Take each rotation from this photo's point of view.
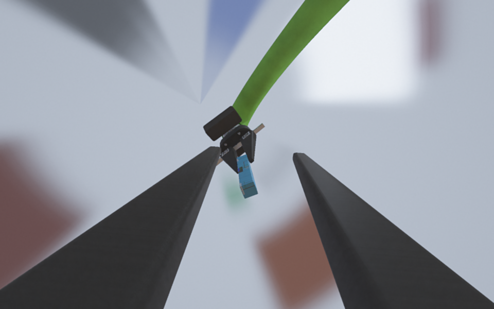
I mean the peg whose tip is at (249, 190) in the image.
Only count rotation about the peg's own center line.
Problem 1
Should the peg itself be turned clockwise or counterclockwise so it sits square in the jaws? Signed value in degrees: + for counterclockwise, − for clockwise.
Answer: +18.3
